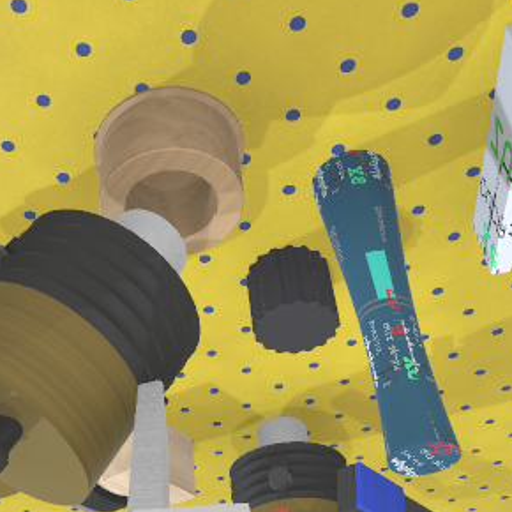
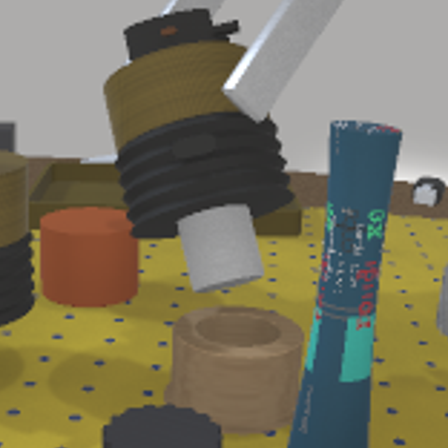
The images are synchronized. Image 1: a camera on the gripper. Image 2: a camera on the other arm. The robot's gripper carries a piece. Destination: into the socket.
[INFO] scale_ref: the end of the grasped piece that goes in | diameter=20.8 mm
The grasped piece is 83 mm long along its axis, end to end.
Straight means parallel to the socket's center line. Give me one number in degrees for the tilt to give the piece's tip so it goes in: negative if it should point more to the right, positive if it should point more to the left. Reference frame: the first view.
+31°

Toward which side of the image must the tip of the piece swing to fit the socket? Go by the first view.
Left

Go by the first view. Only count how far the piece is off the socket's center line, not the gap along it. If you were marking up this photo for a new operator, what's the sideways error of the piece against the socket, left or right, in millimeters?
Left, 5.2 mm

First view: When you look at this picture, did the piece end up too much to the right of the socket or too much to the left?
left

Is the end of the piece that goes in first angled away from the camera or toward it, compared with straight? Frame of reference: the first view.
away
